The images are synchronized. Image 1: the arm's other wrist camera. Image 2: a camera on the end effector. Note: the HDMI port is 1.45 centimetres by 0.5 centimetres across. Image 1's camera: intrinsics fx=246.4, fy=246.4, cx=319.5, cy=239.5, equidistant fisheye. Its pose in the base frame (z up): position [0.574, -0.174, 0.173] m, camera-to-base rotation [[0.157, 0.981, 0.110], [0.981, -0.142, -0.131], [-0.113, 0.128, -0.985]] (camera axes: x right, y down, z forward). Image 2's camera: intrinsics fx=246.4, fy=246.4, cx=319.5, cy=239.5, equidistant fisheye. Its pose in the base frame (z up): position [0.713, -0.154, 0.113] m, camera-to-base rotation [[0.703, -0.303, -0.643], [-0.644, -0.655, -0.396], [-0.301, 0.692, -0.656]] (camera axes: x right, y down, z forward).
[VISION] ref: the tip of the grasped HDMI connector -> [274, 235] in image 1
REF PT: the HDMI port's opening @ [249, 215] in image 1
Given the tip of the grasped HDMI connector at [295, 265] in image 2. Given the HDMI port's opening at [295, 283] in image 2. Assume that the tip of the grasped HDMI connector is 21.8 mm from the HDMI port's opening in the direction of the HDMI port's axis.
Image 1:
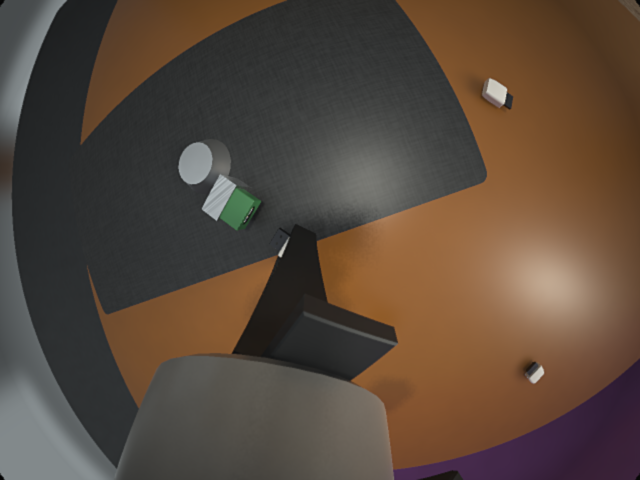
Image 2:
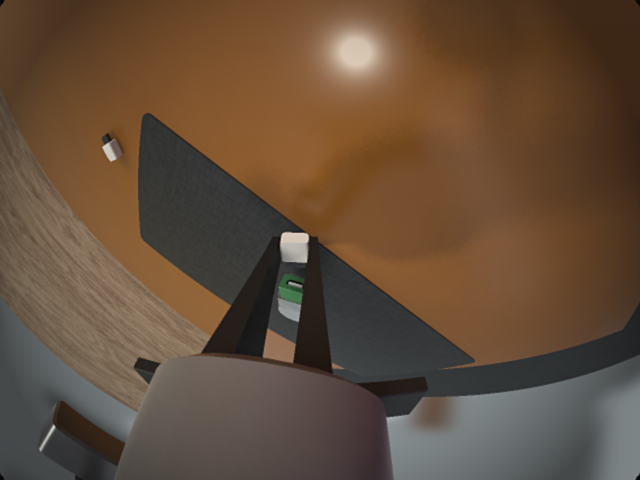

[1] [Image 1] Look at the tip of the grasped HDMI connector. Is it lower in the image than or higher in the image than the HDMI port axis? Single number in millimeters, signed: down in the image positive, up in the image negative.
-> 0.8
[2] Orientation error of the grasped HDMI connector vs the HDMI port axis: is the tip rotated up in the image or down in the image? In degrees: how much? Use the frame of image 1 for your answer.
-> 0°
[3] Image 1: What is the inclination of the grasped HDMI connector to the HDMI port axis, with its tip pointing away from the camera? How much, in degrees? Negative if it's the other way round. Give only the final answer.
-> -4
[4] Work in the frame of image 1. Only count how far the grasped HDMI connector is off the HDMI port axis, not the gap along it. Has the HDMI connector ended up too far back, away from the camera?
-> Yes
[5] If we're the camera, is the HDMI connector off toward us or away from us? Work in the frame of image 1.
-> away from us
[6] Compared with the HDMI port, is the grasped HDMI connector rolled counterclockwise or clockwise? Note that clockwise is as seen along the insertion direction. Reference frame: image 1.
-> counterclockwise
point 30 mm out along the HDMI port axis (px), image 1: [285, 240]
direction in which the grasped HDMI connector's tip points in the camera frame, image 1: [-0.82, -0.57, -0.05]
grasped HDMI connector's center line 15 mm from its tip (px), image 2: [295, 250]
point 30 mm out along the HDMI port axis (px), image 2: [292, 259]
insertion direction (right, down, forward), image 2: [-0.01, 0.69, 0.73]
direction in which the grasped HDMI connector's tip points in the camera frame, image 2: [-0.05, 0.73, 0.69]
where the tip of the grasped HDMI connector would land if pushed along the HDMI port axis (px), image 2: [297, 282]
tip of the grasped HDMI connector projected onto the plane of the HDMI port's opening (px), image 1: [249, 217]
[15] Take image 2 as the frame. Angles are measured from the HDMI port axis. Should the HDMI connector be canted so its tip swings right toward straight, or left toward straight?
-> Right
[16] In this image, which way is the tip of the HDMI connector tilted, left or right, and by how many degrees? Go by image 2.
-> Left, 3 degrees
